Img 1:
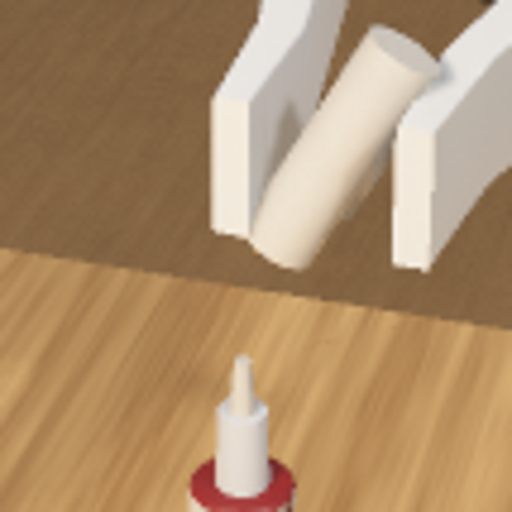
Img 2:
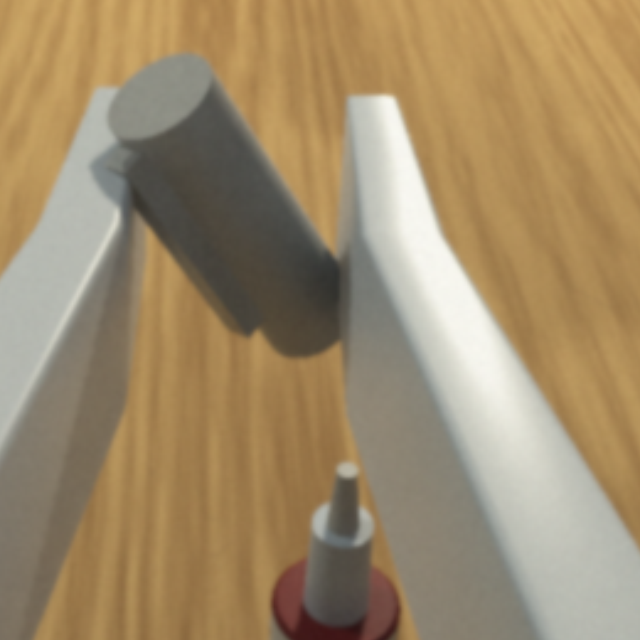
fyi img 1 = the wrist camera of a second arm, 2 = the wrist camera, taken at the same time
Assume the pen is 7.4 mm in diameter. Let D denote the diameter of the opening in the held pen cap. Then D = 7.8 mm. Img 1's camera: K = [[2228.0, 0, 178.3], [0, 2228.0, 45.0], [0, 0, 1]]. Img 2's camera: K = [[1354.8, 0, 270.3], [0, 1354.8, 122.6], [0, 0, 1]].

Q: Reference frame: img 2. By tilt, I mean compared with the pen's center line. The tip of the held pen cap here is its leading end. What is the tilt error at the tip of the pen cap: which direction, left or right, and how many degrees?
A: Right, 26.3°
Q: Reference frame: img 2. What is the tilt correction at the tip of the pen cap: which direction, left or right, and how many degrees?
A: Left, 26.3°
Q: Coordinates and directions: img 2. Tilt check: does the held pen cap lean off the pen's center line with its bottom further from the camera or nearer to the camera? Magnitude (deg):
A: further, 14.7°
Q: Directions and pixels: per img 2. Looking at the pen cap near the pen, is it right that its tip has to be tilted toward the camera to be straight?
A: Yes
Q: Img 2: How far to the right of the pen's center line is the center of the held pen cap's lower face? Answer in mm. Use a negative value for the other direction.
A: -5
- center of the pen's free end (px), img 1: (242, 361)
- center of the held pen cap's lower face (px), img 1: (275, 245)
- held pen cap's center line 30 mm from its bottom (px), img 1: (398, 60)
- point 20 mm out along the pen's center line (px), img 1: (243, 231)
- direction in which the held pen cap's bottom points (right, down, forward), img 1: [-0.49, 0.79, 0.37]
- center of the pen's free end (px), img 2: (347, 470)
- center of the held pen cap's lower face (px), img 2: (313, 317)
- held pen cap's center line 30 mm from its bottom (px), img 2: (167, 107)
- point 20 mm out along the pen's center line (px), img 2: (360, 316)
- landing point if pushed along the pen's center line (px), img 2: (303, 464)
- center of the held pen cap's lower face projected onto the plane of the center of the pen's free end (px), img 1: (274, 370)
